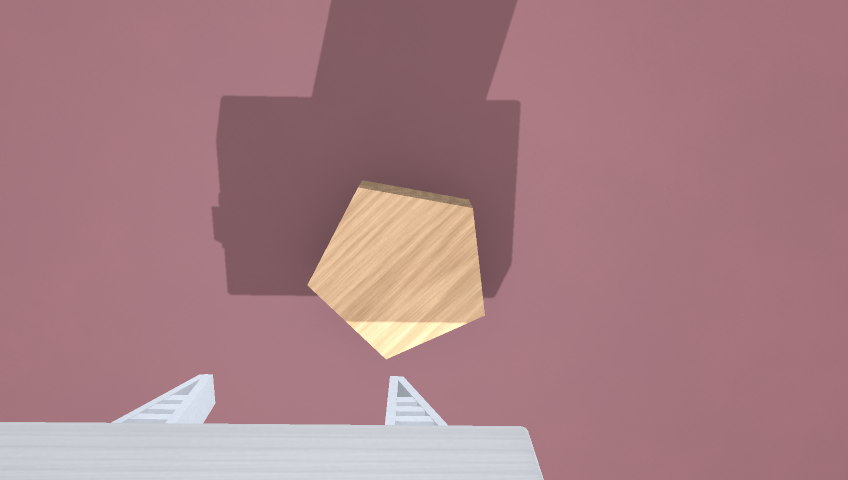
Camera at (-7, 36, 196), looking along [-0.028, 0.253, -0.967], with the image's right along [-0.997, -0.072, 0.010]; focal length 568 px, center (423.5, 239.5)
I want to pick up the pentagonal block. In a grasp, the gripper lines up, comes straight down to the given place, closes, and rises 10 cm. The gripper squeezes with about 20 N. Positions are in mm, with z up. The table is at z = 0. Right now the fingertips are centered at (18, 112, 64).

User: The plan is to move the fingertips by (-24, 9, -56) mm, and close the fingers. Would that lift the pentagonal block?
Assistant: No

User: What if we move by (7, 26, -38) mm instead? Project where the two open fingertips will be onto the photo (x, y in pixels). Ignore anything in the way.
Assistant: (233, 400) and (369, 402)

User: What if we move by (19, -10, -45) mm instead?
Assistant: (204, 287) and (342, 289)

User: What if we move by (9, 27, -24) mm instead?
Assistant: (212, 424) and (358, 426)

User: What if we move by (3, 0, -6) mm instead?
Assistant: (209, 376) and (378, 378)
